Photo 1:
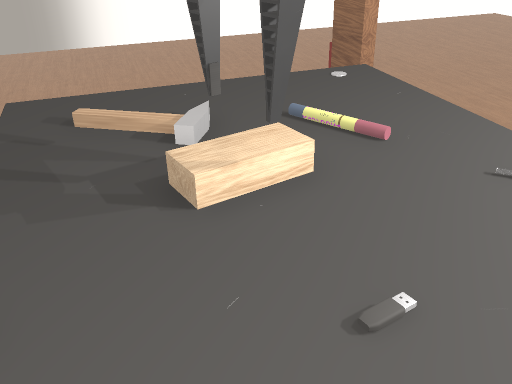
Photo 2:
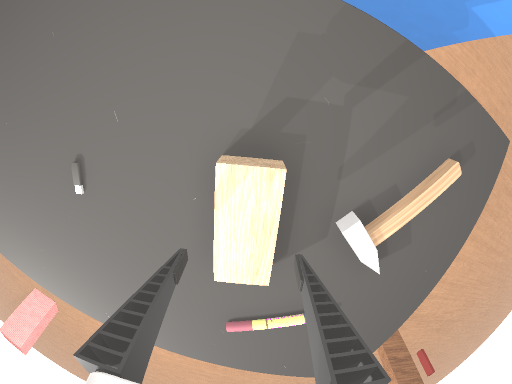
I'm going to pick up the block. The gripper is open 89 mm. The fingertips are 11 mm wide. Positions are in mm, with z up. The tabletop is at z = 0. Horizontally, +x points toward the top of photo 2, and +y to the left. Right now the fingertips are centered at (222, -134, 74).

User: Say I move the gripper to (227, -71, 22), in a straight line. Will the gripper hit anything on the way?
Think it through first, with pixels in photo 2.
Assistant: Path of the gripper's tip: (240, 258) to (184, 222)
Height above the table: 74 mm to 22 mm
After 62 mm, a finger hits the block at (241, 227).
Answer: Yes.

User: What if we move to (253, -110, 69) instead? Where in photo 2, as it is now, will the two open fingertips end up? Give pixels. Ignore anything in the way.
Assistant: (158, 218) and (266, 224)

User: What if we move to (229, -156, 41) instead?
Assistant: (219, 228) and (313, 231)

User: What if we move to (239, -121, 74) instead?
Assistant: (170, 237) and (279, 243)

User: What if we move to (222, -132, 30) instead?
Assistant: (197, 228) and (286, 233)
